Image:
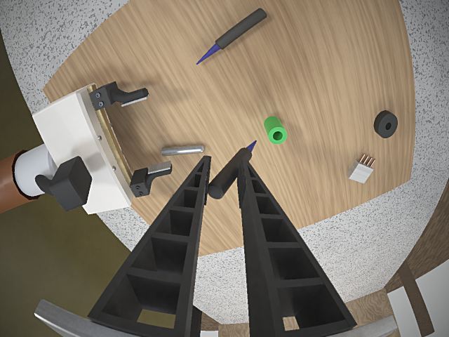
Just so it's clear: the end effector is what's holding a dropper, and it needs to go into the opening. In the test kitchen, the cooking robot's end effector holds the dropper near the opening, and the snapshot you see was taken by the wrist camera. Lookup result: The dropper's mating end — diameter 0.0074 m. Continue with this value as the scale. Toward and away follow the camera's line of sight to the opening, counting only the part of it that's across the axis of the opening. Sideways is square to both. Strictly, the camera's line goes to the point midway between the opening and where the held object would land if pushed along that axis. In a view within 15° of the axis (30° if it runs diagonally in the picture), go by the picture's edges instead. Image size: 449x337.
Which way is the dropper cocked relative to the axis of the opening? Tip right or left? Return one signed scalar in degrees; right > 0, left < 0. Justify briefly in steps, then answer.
Tip at (256, 140)
50 mm back along its center line: (234, 167)
If it were straight, that would be at (263, 174)
The difference has a component of 25.5 px left
At about 1.44 px/mm, that's 25.5 / 1.44 = 17.7 mm
Its rear end leans asin(17.7 / 50) = 21° that way, so its tip points right
Answer: 21
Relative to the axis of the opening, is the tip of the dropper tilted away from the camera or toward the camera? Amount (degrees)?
away, 12°
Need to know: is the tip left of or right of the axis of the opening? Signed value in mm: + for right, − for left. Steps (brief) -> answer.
Tip at (256, 140), opening at (277, 135)
Gap along the axis ≈ 12.2 mm
Pushed straight in, it lands at (254, 135)
Its miss has a component of 21.6 px left
Scale that way ≈ 1.05 px/mm
Offset = 21.6 / 1.05 = 20.6 mm
Answer: -20.6
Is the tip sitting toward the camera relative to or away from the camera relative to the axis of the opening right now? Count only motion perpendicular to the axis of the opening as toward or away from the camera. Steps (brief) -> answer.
Tip at (256, 140), opening at (277, 135)
Gap along the axis ≈ 12.2 mm
Pushed straight in, it lands at (254, 135)
Its miss has a component of 8.6 px toward the camera
Scale that way ≈ 0.94 px/mm
Offset = 8.6 / 0.94 = 9.1 mm
Answer: toward
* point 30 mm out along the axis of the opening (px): (284, 151)
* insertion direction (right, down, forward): [0.02, -0.56, 0.83]
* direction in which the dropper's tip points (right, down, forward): [0.42, -0.48, 0.77]
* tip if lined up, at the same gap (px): (280, 141)
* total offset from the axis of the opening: 22.5 mm
